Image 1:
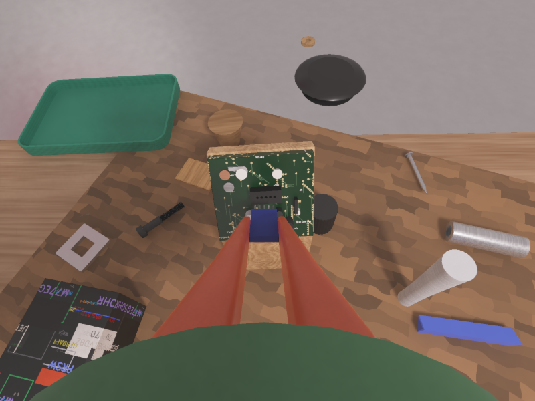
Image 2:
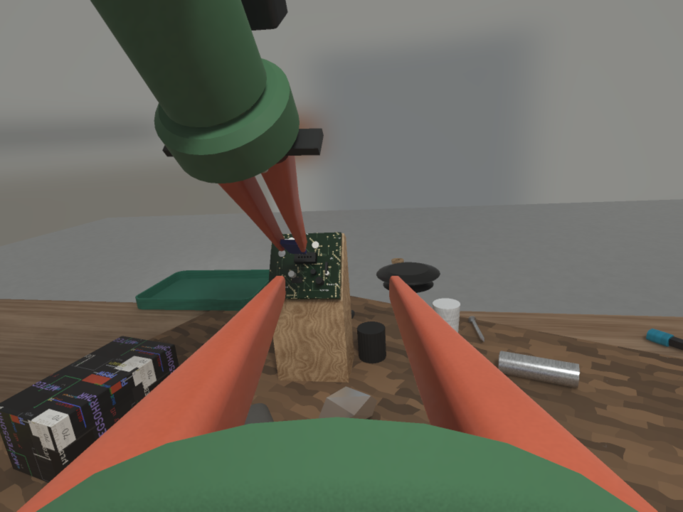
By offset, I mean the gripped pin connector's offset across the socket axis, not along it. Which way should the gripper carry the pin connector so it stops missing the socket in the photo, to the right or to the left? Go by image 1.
It should carry it to the right.
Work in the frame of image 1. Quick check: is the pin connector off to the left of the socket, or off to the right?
It's off to the left.
